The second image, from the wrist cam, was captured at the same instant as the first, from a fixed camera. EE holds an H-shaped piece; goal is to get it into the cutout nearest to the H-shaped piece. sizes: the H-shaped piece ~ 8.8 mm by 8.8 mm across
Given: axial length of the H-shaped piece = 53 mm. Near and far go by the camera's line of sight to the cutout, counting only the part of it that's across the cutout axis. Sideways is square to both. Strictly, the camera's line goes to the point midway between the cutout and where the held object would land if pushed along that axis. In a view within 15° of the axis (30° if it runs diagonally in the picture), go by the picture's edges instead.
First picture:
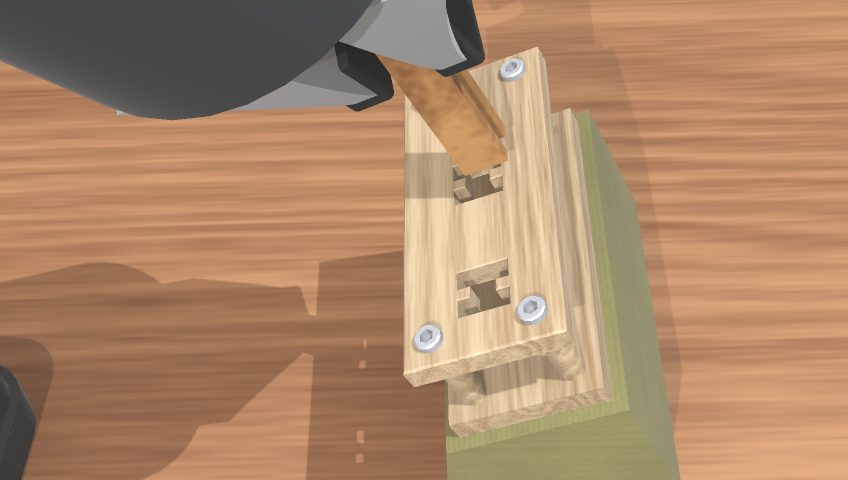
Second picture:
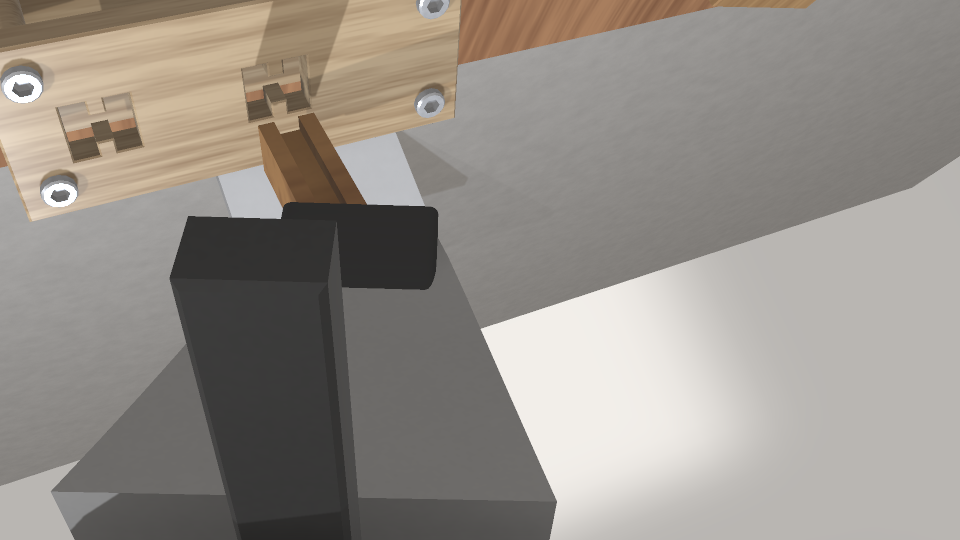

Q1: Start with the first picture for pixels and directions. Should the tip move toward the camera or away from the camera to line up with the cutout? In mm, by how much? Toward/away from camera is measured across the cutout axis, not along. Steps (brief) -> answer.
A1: The first picture: tip at [485, 151], cutout at [476, 178]
The second picture: tip at [288, 141], cutout at [278, 89]
Let g be the gap along the axis, d the offset away from the first picture's camera, and s the offset to the right in the first picture
s ≈ 4.1 mm
In the first picture it looks 3.3 mm out along the axis: 0.73 g + 0.69 d - 0.01 s = 3.3
In the second picture it looks -2.3 mm across the axis (right is positive): 1.0 d + 0.07 s = -2.3
Solving: g = 7.0 mm, d = -2.6 mm
Answer: Away, 2.6 mm

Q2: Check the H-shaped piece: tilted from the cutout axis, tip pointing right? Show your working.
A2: Tip at [485, 151]
20 mm back along its center line: [436, 81]
If it were straight, that would be at [440, 80]
The difference has a component of 4.1 px left
At about 5.69 px/mm, that's 4.1 / 5.69 = 0.7 mm
Its rear end leans asin(0.7 / 20) = 2° that way, so its tip points right
Answer: Yes
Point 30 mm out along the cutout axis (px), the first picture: [409, 74]
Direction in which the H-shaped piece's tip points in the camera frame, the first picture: [0.46, 0.56, 0.69]
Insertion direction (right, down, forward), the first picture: [0.43, 0.57, 0.70]
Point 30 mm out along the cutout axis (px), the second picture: [344, 214]
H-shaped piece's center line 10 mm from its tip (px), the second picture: [309, 180]
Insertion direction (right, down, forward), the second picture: [-0.43, -0.69, 0.59]
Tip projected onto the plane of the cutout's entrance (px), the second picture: [275, 114]
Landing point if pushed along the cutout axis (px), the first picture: [499, 174]
